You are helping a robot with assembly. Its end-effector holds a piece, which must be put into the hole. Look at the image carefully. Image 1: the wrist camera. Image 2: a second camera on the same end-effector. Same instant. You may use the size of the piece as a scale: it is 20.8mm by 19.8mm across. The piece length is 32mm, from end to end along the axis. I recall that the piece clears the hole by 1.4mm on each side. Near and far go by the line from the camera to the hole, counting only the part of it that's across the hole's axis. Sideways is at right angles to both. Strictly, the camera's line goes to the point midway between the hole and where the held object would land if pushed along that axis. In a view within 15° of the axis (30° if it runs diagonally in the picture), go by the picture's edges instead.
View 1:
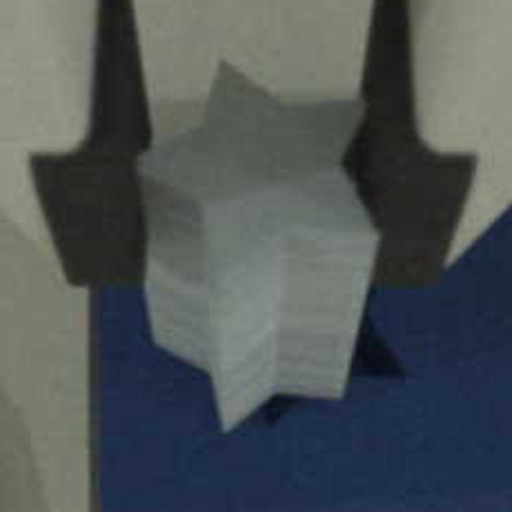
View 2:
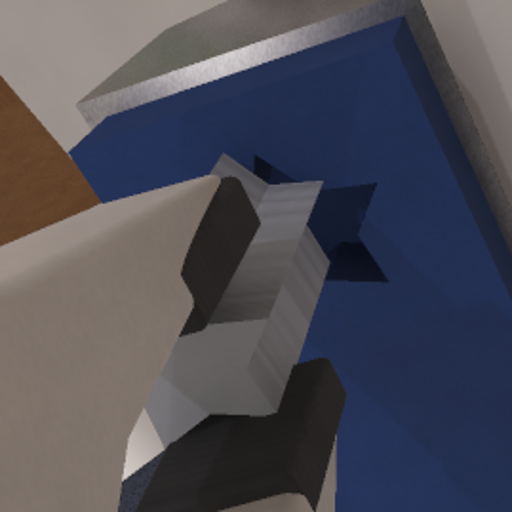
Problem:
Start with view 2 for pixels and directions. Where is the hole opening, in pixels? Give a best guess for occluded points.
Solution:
[302, 237]
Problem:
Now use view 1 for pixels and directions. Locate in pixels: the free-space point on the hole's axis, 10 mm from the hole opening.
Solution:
[302, 272]
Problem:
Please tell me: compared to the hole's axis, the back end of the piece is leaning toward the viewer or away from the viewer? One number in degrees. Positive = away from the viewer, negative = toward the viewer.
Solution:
1.0
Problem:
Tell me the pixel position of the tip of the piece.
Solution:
[256, 343]
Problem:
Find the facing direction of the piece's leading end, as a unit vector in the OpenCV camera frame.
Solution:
[-0.01, 0.37, 0.93]
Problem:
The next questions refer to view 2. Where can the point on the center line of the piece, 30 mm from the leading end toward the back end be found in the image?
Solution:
[189, 361]
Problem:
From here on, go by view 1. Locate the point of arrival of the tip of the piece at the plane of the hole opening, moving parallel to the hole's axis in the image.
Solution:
[256, 348]
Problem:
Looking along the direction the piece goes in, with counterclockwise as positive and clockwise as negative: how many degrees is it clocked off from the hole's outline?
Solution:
-3.7°
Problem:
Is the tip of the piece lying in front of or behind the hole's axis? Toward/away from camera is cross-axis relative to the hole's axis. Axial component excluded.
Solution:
In front
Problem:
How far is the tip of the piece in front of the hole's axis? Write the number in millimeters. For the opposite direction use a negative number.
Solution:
4.1
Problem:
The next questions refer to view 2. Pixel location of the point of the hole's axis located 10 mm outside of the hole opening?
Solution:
[285, 276]
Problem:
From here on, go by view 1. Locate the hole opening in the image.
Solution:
[298, 317]
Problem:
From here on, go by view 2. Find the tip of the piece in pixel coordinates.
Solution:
[258, 222]
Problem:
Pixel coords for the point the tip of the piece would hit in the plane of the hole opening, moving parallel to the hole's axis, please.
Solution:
[261, 217]
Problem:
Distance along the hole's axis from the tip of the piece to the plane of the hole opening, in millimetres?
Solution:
1.4 mm
